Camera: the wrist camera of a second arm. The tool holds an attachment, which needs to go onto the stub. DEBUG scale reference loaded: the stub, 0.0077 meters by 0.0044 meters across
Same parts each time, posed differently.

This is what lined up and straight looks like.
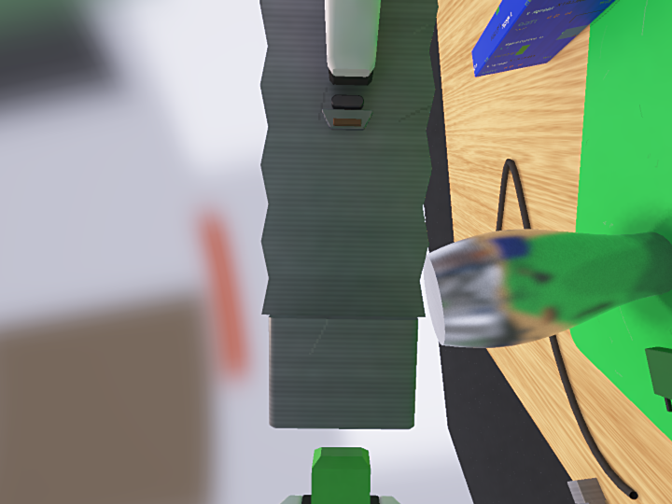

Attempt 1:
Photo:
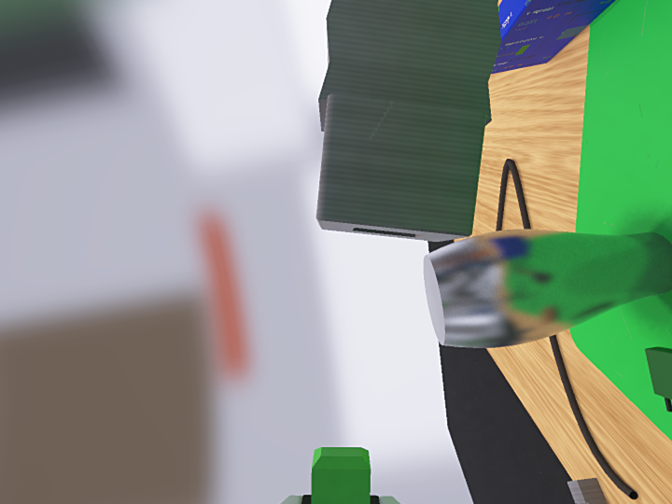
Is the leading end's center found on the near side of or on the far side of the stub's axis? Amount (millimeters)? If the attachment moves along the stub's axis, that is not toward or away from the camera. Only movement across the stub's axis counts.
1 mm to the near side
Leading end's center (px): (386, 232)
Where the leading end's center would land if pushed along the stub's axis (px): (380, 456)
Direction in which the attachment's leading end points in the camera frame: [-0.10, 0.99, 0.06]

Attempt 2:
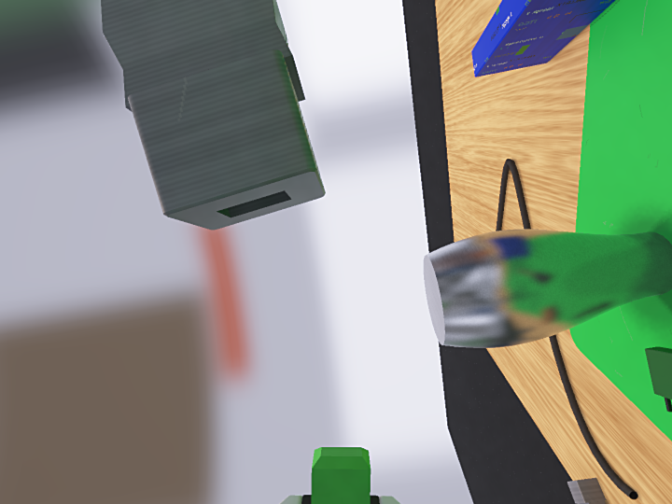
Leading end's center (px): (256, 205)
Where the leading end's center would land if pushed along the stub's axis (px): (258, 455)
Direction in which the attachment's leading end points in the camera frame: [0.29, 0.96, 0.01]

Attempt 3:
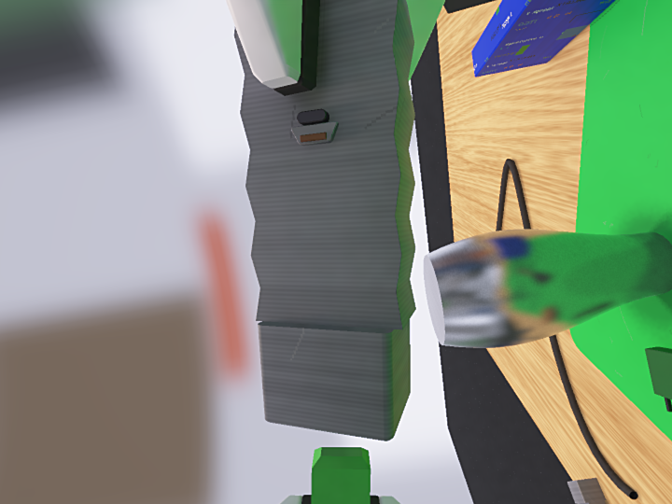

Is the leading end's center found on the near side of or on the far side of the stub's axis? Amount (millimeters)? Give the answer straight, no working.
2 mm to the far side
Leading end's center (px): (342, 405)
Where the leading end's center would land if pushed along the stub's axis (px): (341, 444)
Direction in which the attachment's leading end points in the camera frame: [0.03, 0.99, 0.15]

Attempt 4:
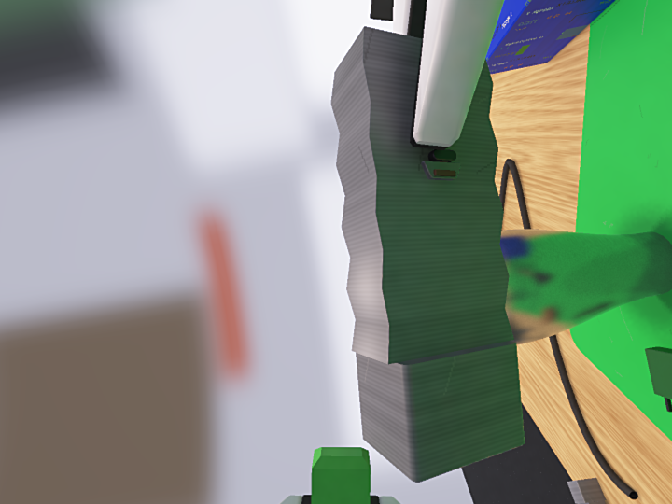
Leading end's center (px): (439, 441)
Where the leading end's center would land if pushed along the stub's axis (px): (438, 454)
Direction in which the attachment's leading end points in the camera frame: [0.08, 1.00, 0.00]

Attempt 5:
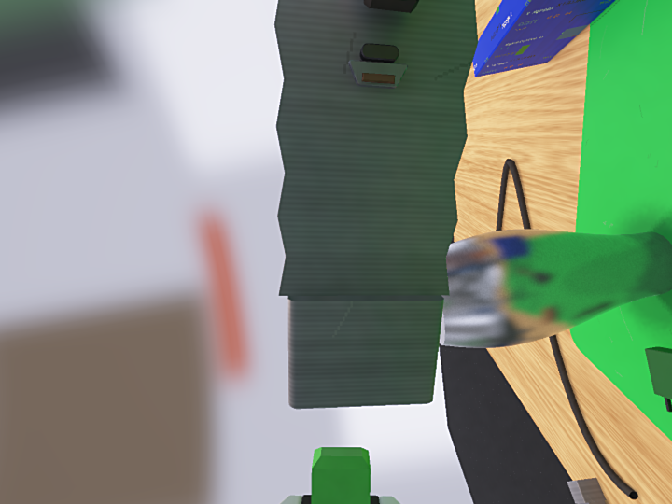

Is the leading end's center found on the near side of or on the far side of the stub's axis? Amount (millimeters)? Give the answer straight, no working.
0 mm
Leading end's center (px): (355, 377)
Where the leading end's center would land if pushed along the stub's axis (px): (354, 451)
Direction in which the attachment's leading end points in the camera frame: [-0.04, 0.96, 0.26]

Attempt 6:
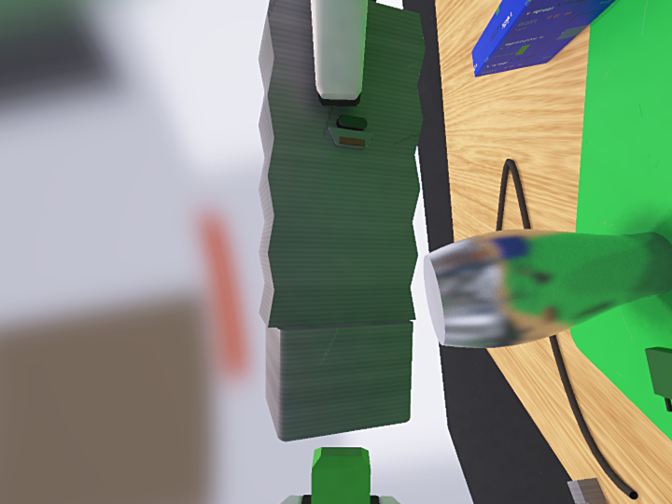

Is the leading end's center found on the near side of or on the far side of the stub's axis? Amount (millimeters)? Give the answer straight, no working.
2 mm to the far side
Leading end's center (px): (333, 409)
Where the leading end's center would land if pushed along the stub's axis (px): (333, 445)
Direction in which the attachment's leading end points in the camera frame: [-0.02, 1.00, 0.08]

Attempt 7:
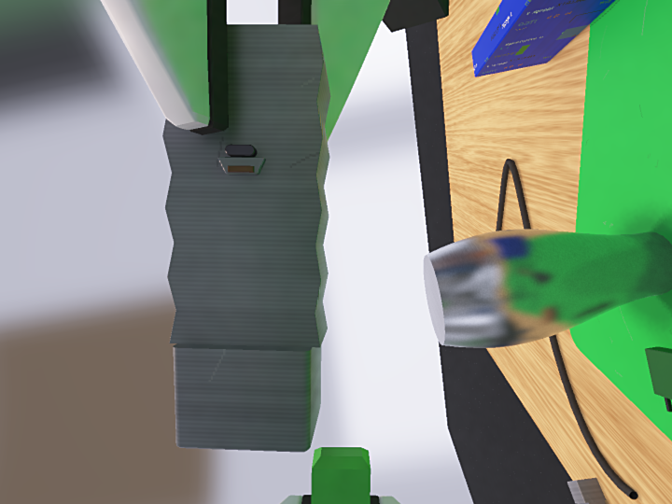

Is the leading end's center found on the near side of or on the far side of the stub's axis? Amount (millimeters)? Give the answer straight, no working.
5 mm to the far side
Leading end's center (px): (256, 424)
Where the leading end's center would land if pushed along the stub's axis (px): (256, 438)
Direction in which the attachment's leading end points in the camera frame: [-0.02, 0.99, 0.10]
